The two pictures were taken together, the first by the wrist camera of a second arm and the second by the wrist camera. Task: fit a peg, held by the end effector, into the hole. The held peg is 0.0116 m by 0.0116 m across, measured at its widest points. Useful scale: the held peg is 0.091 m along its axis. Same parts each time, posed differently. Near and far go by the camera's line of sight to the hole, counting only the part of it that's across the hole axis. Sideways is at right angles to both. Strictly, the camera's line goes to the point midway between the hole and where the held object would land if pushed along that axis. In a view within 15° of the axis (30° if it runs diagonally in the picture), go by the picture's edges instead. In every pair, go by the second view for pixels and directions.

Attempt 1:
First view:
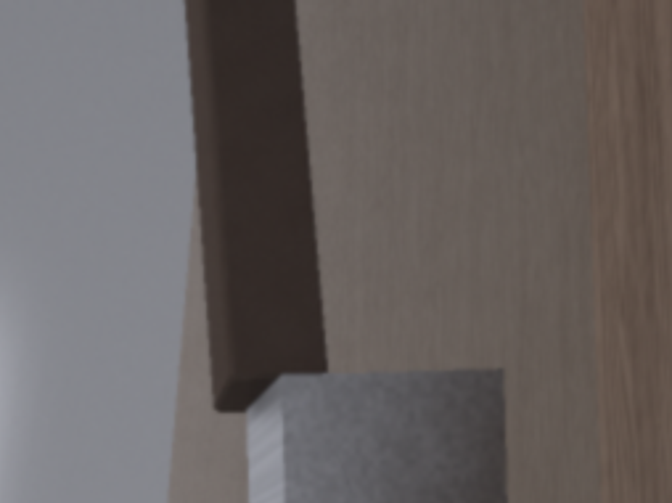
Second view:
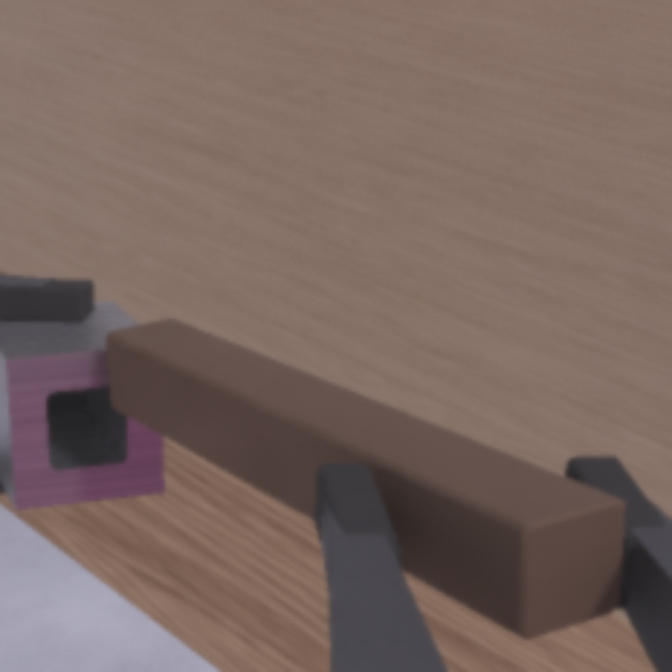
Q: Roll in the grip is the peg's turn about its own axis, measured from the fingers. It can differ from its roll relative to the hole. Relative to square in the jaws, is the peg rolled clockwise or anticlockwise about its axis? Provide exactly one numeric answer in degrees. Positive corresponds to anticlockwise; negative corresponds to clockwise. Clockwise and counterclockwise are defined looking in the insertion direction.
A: 4

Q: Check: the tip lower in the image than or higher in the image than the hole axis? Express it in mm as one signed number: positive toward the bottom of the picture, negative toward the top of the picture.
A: -9.5

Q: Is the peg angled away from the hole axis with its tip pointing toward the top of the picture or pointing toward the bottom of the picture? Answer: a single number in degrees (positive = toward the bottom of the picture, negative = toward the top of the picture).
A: 1
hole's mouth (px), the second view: x=87, y=428

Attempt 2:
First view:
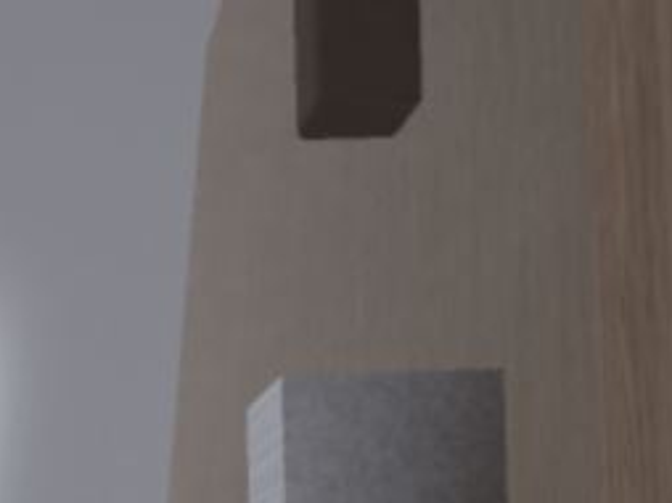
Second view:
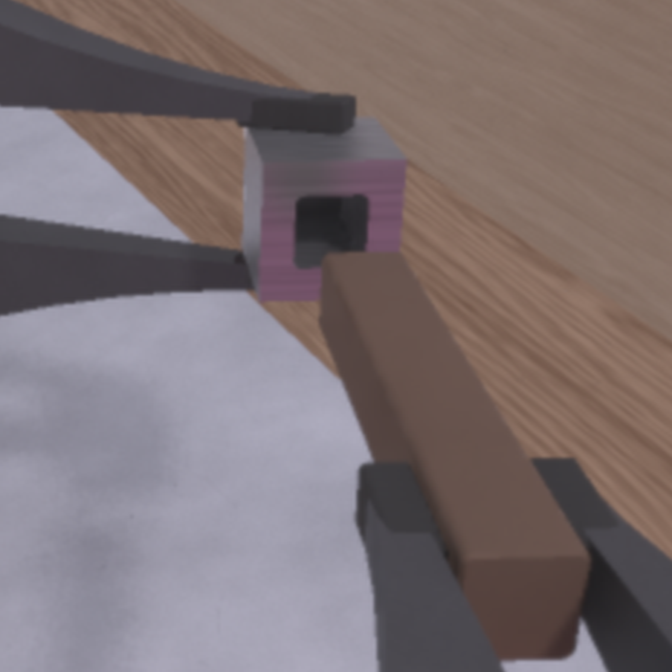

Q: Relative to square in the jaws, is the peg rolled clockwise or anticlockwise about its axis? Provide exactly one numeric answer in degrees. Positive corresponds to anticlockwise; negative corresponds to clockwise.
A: 0

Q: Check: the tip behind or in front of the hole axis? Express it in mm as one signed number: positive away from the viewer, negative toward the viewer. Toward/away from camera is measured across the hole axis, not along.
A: 0.0

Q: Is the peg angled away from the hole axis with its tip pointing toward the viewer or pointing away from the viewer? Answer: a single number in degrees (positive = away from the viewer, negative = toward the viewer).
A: 0
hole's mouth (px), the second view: x=331, y=232

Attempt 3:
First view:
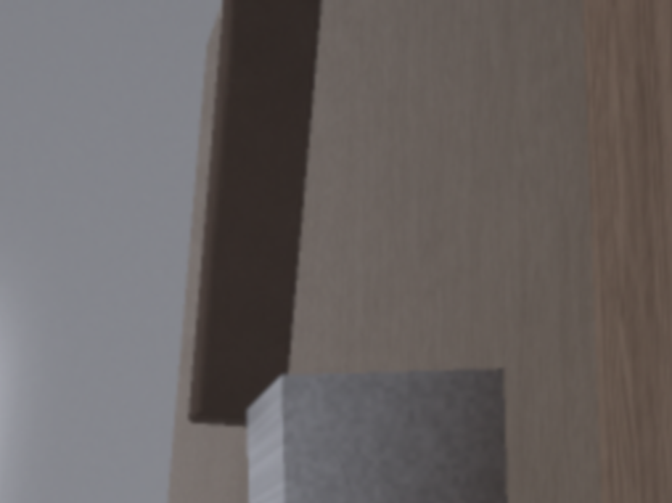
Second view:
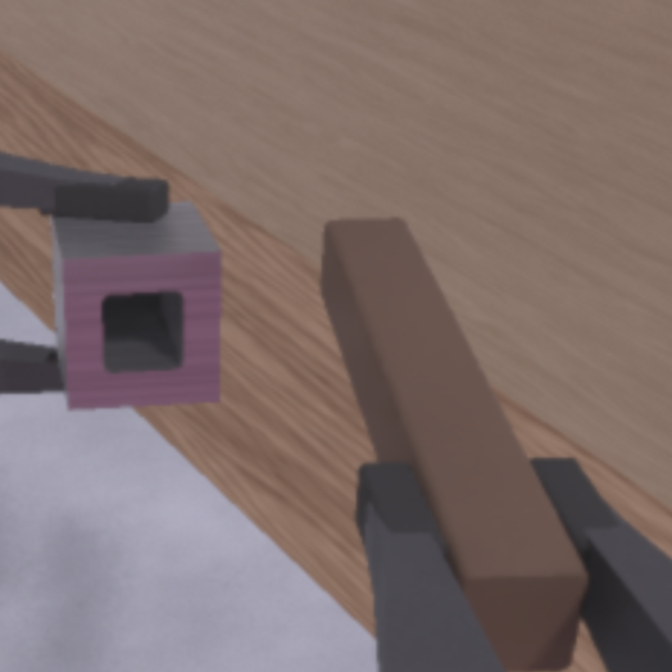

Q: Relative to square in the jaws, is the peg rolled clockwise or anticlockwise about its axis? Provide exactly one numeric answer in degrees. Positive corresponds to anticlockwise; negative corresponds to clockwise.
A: 0

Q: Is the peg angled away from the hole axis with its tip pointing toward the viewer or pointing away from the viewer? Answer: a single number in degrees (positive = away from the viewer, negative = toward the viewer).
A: -3
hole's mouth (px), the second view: x=143, y=332

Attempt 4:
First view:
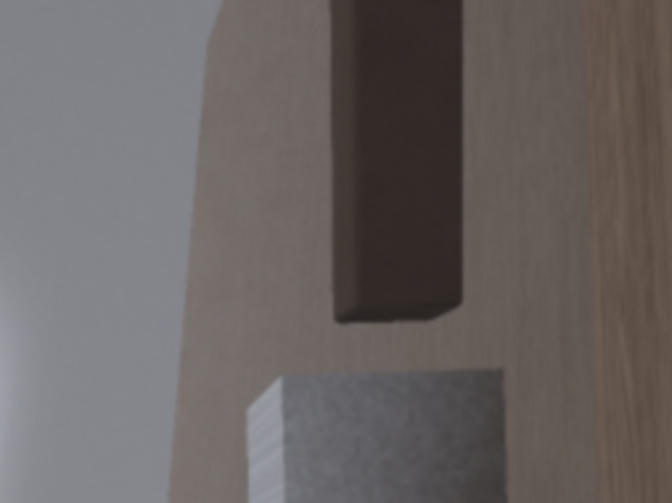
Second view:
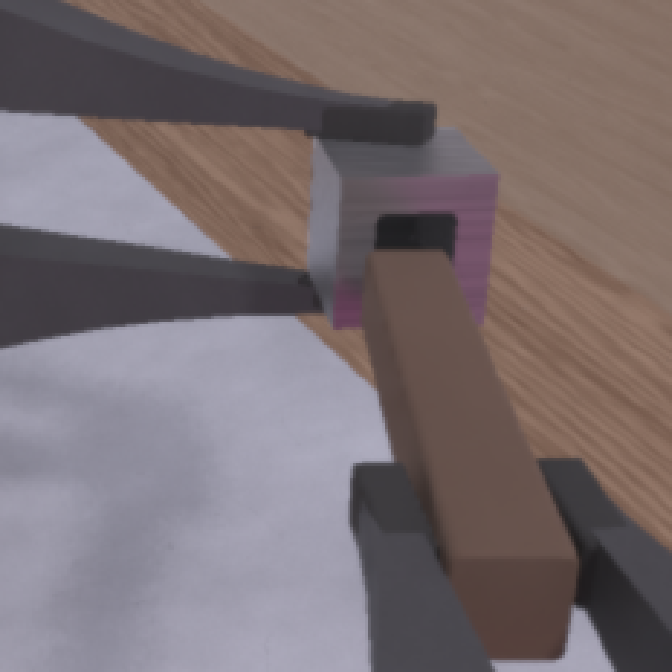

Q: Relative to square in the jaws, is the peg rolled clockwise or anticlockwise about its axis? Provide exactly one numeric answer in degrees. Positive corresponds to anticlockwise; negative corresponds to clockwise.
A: 0

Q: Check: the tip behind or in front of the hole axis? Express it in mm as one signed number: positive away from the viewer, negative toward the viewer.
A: 0.9
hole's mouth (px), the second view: x=413, y=253

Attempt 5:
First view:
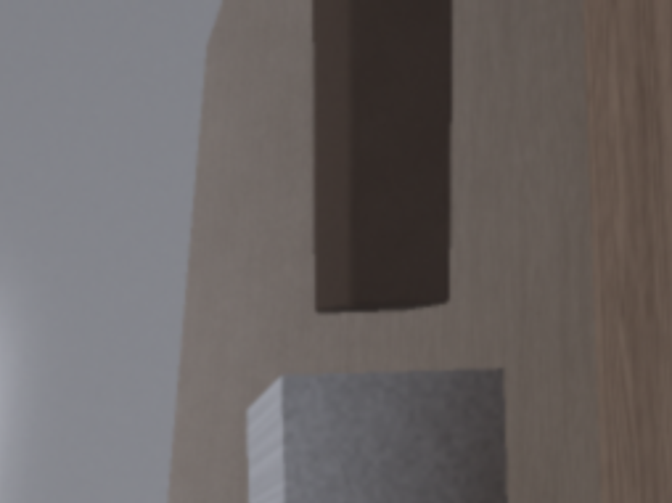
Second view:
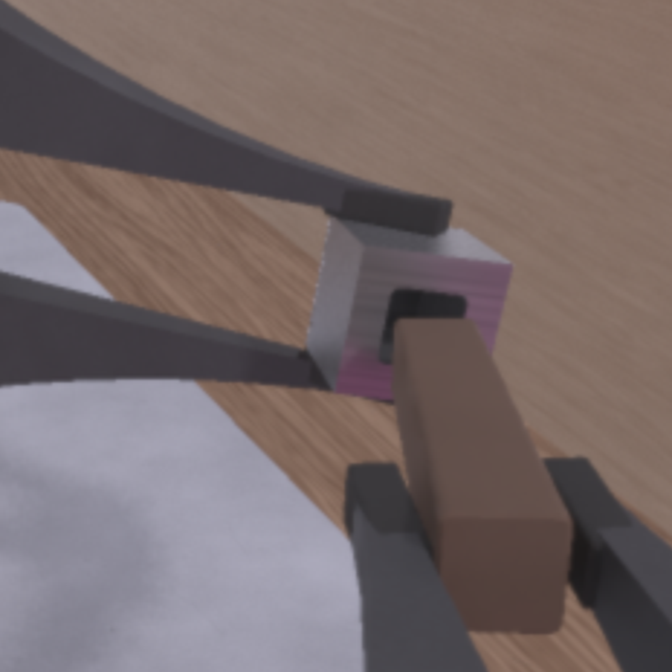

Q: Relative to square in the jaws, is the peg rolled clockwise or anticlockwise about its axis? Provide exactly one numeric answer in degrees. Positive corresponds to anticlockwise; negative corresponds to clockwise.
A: 0

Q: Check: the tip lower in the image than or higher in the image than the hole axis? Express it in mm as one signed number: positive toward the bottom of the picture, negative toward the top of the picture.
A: 1.9

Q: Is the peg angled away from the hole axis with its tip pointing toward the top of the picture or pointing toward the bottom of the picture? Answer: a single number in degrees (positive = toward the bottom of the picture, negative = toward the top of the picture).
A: 2
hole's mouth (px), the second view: x=422, y=330
